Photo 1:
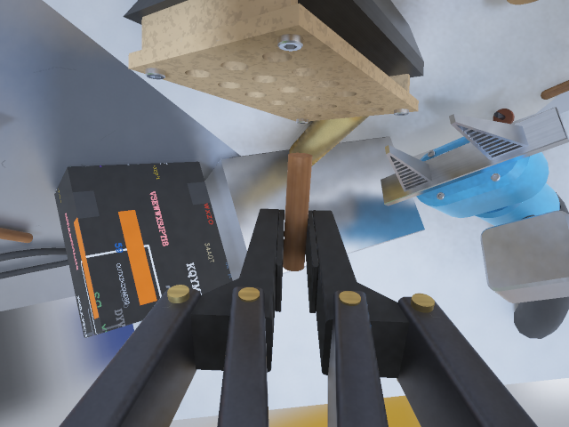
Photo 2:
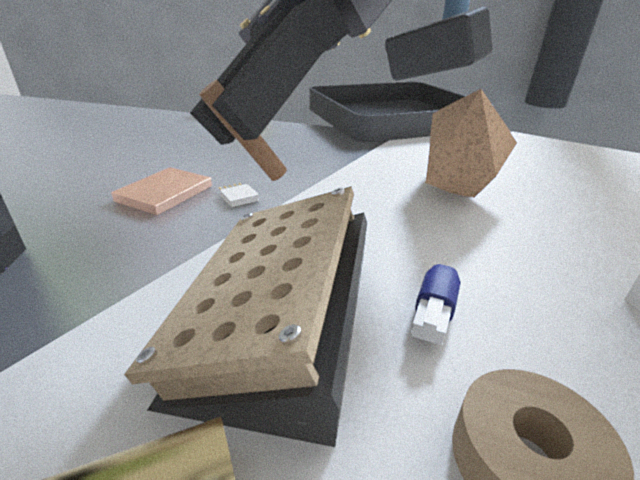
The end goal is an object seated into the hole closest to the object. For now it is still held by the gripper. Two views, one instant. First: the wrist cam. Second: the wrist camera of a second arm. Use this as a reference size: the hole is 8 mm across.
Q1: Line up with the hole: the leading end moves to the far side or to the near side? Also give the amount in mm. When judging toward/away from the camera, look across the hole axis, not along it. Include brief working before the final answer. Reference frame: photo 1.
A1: Photo 1: leading end at [300, 155], hole at [304, 72]
Photo 2: leading end at [279, 174], hole at [309, 223]
Let g be the gap along the axis, d the offset away from photo 1's camera, and s the offset to the right in photo 1
s ≈ -0.6 mm
In photo 1 it looks 24.2 mm out along the axis: 0.96 g + 0.29 d = 24.2
In photo 2 it looks -3.1 mm across the axis (right is positive): -0.8 d + 0.61 s = -3.1
Solving: g = 24.2 mm, d = 3.4 mm
So: 3.4 mm to the near side

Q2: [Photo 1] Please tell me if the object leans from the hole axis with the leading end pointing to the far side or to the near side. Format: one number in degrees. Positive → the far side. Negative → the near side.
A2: -17

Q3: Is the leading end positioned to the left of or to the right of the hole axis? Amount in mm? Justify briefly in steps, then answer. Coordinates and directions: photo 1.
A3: Leading end at [300, 155], hole at [304, 72]
Gap along the axis ≈ 24.2 mm
Pushed straight in, it lands at [302, 75]
Its miss has a component of 2.0 px left
Scale that way ≈ 3.33 px/mm
Offset = 2.0 / 3.33 = 0.6 mm
So: 0.6 mm left
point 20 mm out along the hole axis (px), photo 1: [302, 140]
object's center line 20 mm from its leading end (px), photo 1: [296, 215]
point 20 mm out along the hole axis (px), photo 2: [290, 179]
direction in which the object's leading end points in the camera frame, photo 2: [0.54, 0.63, 0.56]
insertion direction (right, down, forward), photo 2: [0.35, 0.83, 0.44]
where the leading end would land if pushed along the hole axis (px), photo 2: [302, 227]

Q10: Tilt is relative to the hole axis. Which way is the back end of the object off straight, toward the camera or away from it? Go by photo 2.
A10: Toward the camera, by 9°.

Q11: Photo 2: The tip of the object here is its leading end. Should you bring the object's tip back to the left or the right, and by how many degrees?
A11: The left, 14°

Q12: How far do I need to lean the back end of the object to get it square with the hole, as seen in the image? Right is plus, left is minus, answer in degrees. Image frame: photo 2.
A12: 14°

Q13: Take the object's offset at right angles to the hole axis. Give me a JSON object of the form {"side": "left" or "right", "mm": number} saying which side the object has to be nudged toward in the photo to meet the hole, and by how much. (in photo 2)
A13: {"side": "right", "mm": 3.2}

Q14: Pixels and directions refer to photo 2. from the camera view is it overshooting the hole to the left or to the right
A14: to the left
